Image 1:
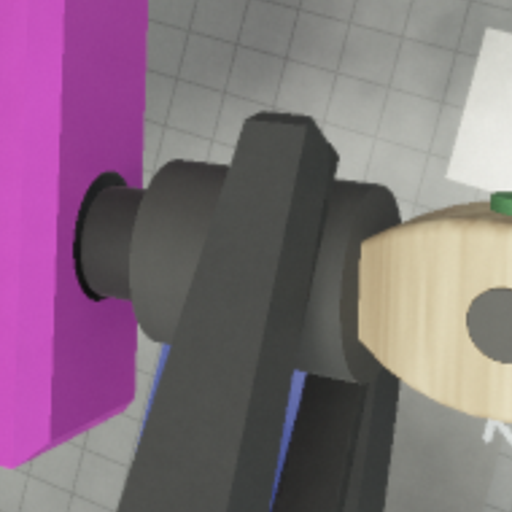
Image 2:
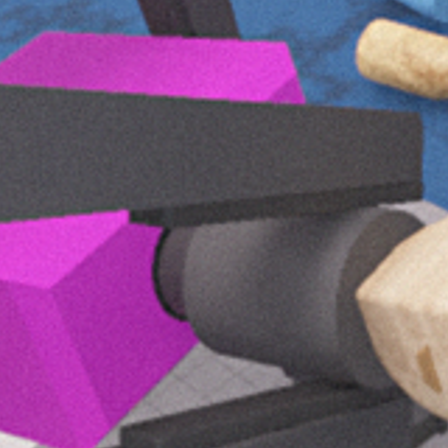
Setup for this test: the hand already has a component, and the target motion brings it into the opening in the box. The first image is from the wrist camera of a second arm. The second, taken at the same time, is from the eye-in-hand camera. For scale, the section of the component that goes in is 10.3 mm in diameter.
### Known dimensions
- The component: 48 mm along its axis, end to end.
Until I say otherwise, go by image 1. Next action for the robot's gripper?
It's lined up and straight, so guide it straight in.
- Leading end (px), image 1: (106, 239)
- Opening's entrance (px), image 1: (104, 235)
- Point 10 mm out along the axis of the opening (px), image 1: (203, 251)
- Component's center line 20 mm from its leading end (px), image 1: (313, 273)
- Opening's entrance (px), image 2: (193, 262)
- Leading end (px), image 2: (192, 264)
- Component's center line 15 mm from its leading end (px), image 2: (305, 284)
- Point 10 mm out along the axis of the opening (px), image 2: (267, 275)
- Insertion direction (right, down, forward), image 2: [-0.79, -0.04, 0.62]
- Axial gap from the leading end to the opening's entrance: 0.1 mm
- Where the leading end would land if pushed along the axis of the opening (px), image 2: (191, 264)
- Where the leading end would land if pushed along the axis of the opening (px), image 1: (104, 239)
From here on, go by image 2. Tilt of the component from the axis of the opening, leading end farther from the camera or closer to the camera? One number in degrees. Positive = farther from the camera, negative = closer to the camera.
0
